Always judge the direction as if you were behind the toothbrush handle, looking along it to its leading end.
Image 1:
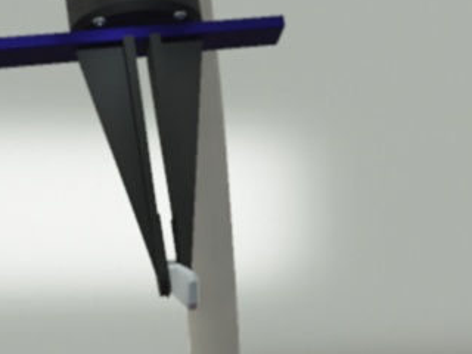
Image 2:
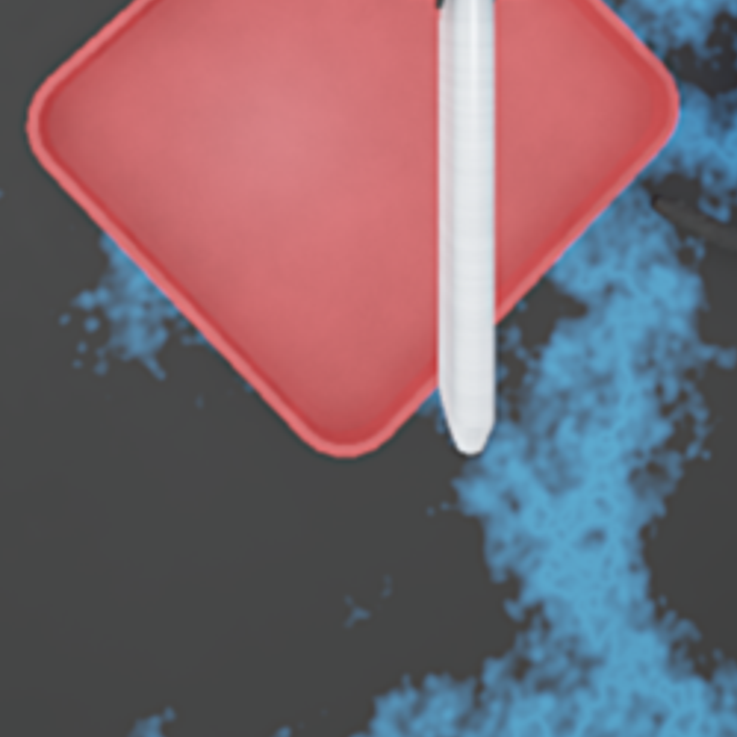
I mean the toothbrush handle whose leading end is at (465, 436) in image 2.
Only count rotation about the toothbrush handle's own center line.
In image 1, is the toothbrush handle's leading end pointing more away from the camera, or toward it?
Toward
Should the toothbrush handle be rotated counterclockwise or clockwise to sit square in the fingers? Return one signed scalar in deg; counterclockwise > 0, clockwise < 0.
-6.9
